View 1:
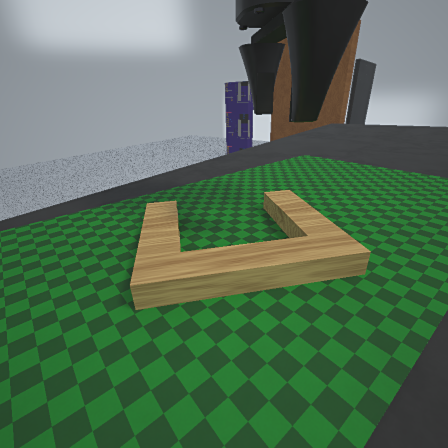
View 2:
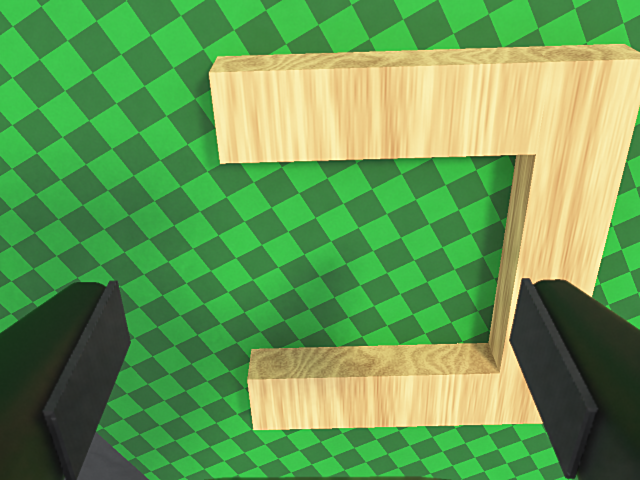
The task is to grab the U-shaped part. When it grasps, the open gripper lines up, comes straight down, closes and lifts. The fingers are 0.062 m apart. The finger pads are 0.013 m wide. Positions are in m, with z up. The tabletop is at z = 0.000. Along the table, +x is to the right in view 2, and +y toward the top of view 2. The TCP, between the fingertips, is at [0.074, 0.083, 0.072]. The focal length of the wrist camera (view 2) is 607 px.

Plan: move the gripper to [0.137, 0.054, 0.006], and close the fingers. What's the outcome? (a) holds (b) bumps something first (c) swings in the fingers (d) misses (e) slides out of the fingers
a
